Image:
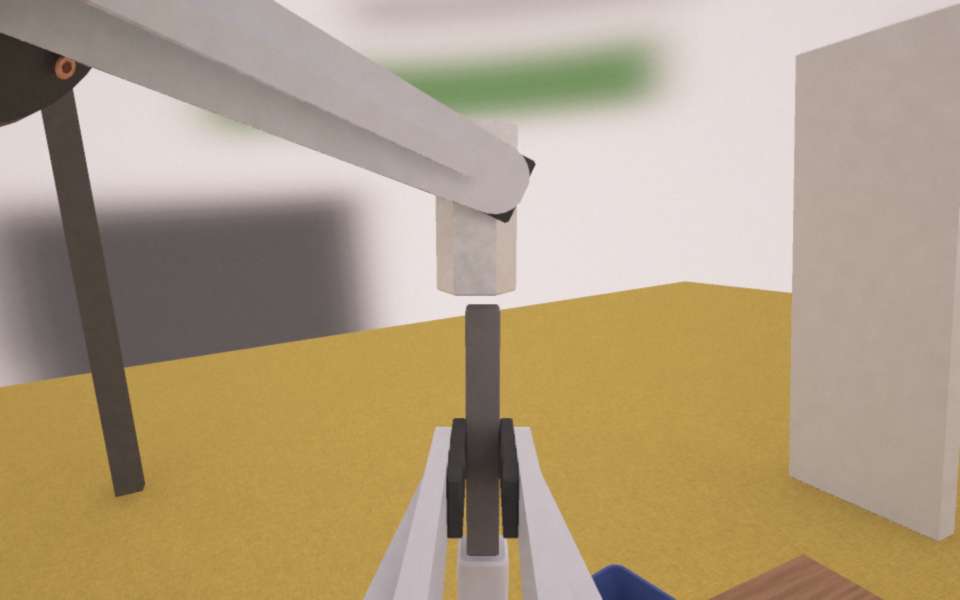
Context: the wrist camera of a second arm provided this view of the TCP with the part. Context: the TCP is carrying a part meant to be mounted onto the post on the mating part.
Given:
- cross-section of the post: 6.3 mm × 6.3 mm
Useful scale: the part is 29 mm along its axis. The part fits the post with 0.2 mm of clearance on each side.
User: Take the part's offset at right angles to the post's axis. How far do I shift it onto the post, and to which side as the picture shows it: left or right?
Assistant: 1.2 mm to the right

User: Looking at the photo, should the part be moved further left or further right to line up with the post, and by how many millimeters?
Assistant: Further right, 1.2 mm

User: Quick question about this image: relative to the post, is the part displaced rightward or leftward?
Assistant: It's displaced leftward.
